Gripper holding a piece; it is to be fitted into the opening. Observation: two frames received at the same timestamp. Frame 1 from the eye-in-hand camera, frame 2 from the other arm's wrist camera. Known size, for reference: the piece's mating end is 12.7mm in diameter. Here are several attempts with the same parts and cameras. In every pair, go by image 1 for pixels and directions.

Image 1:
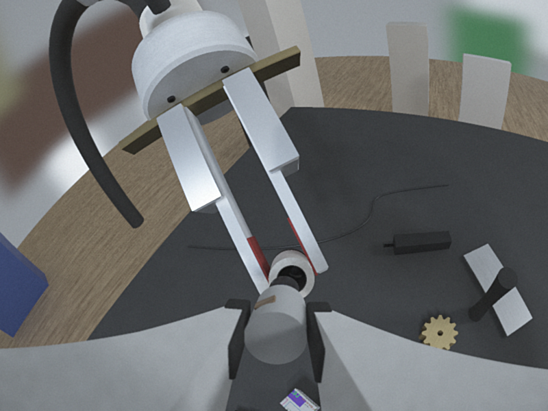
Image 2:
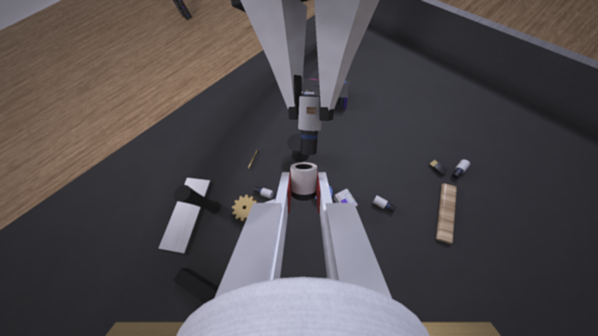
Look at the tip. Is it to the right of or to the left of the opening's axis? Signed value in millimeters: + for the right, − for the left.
-3.3
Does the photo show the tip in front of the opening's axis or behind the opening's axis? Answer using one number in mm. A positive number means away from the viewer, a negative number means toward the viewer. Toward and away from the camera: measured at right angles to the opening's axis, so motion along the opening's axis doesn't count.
1.1
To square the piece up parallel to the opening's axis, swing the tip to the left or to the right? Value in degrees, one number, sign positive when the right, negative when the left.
-3
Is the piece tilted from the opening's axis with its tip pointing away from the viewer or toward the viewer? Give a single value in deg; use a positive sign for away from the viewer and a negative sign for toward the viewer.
-1
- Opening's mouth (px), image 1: [291, 279]
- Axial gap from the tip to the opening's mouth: 11.3 mm

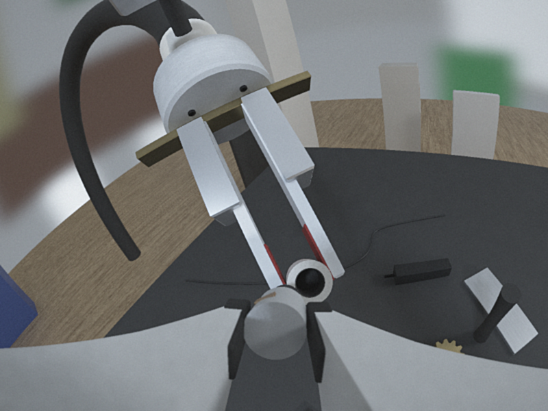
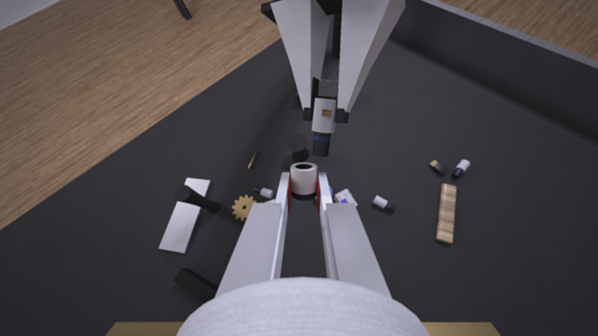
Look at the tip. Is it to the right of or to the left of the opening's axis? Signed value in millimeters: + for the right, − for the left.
-11.5
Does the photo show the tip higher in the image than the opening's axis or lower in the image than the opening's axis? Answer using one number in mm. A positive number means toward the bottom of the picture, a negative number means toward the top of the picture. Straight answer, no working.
5.3
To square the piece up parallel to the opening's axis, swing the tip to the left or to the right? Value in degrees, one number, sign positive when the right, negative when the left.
-5
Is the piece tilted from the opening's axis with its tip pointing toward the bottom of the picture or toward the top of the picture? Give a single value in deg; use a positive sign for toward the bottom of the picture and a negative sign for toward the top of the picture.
-2
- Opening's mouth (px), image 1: [310, 282]
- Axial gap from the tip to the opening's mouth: 9.9 mm

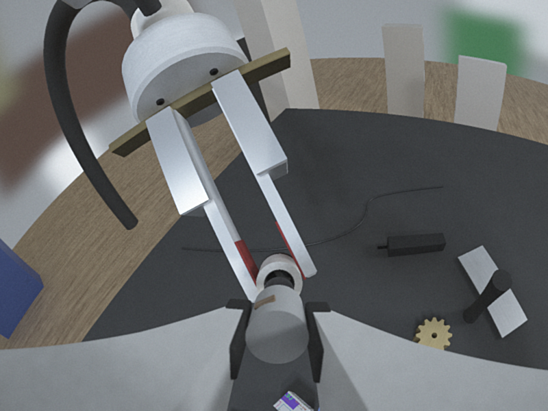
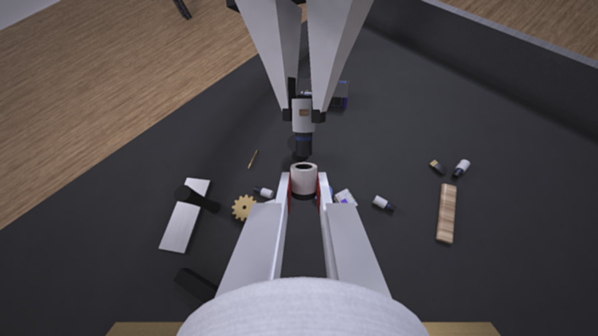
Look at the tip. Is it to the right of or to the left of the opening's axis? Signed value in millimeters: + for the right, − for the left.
0.0
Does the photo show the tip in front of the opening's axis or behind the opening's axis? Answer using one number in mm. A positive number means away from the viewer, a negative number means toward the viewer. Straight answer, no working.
0.0
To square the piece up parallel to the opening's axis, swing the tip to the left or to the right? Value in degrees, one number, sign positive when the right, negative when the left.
0
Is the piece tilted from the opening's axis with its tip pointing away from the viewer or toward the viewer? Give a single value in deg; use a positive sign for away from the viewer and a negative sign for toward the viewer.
0
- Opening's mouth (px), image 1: [279, 284]
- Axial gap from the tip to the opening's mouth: 9.8 mm

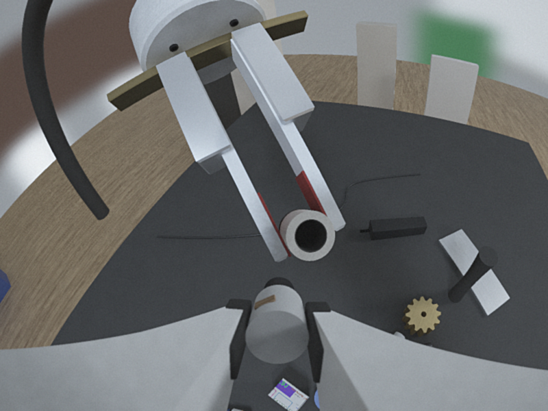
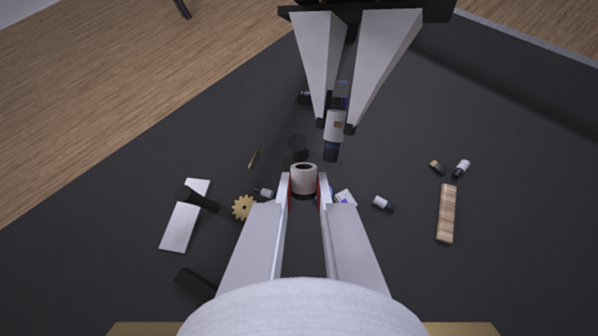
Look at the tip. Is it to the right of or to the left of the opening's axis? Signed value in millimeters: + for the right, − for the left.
-13.4
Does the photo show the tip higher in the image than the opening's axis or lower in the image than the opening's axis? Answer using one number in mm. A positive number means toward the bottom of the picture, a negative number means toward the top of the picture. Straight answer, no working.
22.9
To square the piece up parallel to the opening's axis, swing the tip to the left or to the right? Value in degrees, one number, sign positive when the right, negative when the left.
-8
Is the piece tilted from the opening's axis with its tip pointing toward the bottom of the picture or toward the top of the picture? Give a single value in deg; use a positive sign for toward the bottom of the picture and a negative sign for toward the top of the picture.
1
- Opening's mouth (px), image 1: [311, 236]
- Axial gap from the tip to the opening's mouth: 1.0 mm

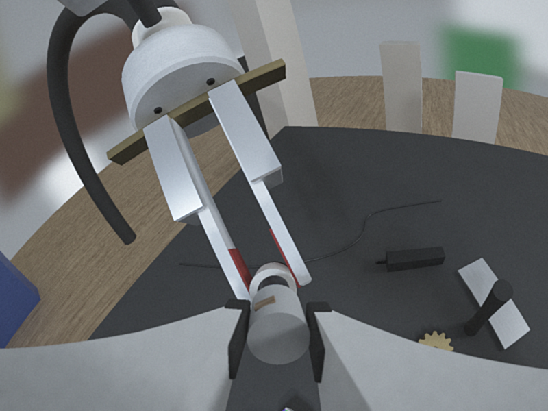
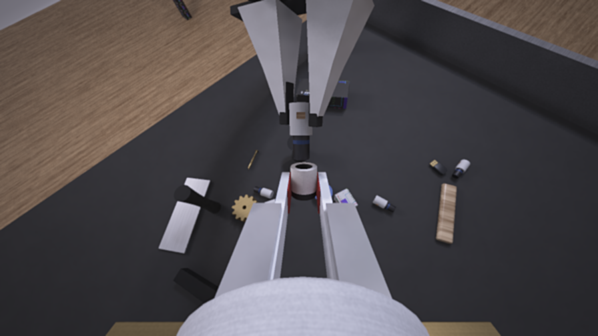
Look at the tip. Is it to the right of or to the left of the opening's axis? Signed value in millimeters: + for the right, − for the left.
0.7
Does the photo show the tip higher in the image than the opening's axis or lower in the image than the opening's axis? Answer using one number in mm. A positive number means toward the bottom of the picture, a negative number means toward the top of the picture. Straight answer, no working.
-2.9
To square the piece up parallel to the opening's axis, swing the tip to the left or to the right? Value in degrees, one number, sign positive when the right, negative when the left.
3
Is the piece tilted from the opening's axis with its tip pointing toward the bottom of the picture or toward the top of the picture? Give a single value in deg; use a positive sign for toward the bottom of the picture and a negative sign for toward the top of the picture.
-6
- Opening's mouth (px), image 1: [272, 291]
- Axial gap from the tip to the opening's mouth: 6.9 mm

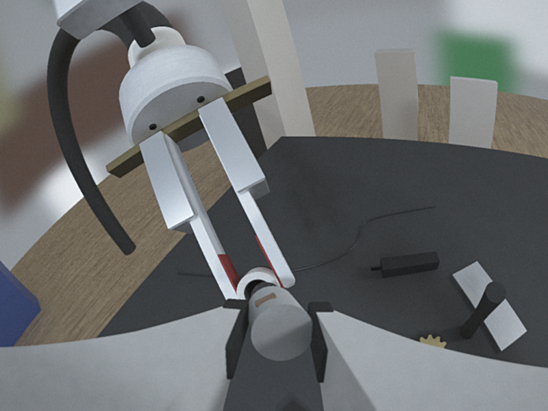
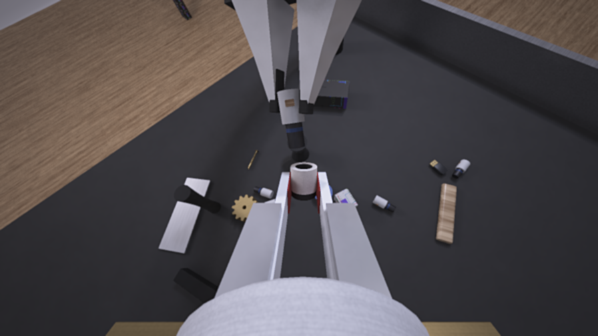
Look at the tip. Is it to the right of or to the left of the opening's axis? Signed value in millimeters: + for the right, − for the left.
4.7
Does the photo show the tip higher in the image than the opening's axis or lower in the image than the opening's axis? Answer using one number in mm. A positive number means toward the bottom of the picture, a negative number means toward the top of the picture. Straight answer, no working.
-2.3
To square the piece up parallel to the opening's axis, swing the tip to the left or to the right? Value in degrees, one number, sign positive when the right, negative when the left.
9
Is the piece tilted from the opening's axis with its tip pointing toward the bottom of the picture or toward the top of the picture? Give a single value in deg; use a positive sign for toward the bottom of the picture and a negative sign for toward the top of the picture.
-1
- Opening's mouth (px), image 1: [258, 293]
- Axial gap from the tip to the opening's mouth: 15.7 mm
